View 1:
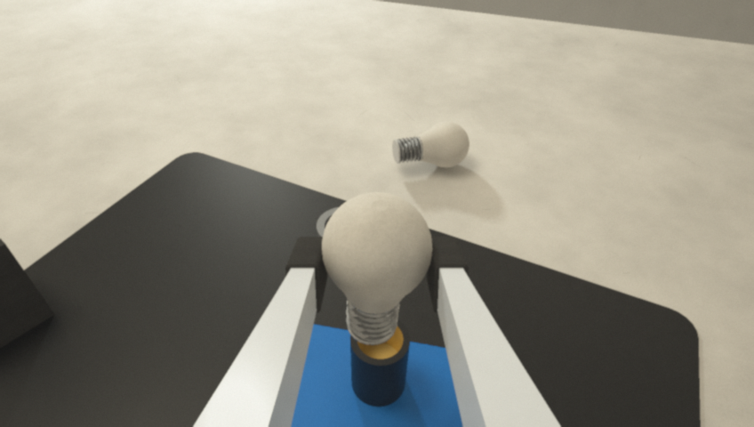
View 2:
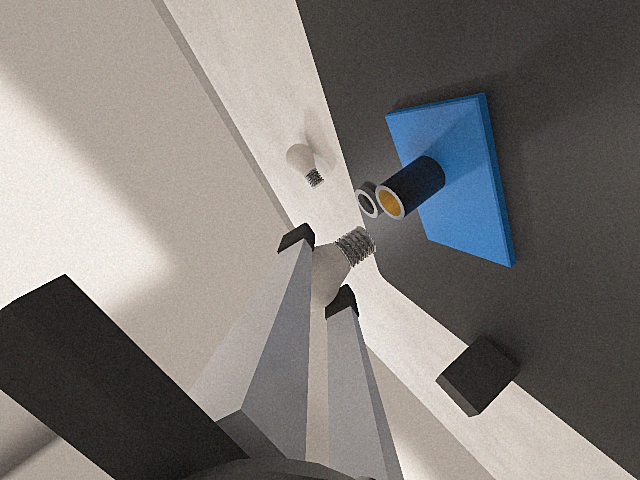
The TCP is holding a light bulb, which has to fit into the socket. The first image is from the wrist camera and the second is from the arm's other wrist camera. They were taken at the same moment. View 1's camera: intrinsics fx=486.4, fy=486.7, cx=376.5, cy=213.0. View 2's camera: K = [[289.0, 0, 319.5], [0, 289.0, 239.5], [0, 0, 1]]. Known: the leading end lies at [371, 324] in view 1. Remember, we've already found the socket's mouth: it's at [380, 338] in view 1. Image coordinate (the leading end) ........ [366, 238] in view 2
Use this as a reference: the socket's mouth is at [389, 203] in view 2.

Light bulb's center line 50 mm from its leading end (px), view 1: [379, 210]
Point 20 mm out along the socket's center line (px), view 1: [381, 307]
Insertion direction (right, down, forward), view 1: [-0.02, 0.74, 0.67]
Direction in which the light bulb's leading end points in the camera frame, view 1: [-0.05, 0.75, 0.66]
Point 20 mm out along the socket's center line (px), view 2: [363, 222]
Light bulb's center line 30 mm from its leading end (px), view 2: [319, 271]
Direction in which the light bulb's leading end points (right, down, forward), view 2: [0.81, -0.55, 0.21]
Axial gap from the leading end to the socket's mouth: 29 mm
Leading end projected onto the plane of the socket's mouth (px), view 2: [406, 208]
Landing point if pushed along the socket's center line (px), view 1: [370, 369]
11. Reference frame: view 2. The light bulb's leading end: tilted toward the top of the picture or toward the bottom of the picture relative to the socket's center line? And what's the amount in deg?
Down, 2°
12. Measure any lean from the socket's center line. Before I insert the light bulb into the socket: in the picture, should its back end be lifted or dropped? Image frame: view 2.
Dropped
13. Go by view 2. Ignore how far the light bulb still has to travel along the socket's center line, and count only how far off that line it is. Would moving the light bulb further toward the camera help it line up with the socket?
No
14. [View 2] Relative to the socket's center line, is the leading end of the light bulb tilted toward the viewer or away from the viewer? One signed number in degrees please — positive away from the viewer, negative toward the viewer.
0
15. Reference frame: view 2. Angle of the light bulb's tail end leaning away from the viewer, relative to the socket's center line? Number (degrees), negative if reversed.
0
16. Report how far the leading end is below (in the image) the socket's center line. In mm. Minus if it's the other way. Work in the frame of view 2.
8
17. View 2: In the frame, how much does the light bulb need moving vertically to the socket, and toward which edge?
8 mm, toward the top edge
